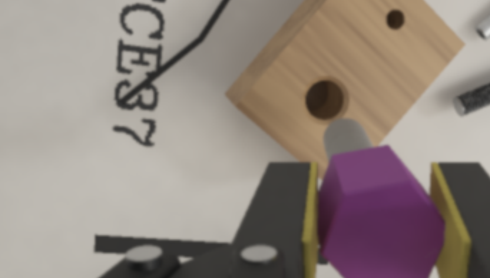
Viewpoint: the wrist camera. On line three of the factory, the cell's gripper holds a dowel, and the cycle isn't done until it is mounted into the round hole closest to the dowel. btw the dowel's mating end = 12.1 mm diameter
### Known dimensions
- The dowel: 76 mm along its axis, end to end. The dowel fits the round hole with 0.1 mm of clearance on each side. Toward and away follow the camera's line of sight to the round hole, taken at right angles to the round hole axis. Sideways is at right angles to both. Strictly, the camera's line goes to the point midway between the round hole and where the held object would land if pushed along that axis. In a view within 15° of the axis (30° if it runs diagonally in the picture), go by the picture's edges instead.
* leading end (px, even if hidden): [344, 138]
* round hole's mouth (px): [325, 100]
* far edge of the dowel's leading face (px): [358, 147]
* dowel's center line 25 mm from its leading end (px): [354, 162]
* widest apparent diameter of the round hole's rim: 41 px
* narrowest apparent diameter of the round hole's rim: 39 px
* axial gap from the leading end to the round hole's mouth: 23.2 mm
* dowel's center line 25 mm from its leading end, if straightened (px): [371, 156]
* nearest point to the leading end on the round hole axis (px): [346, 111]
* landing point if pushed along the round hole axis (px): [324, 125]

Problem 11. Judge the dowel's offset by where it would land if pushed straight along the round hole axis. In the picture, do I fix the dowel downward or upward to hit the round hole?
Fix it upward in the picture.

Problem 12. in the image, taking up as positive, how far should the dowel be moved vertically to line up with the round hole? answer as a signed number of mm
+6.6 mm

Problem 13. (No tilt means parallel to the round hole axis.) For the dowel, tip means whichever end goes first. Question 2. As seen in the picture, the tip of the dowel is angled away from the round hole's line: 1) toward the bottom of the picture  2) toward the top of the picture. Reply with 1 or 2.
2

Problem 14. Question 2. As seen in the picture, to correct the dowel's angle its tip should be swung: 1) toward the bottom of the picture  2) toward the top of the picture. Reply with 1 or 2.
1

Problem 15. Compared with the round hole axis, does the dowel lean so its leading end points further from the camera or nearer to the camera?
further

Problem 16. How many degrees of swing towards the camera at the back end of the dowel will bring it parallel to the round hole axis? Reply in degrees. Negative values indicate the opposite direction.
-7

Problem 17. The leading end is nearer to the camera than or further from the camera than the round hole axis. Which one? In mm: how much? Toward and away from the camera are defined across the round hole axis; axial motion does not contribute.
3.5 mm further
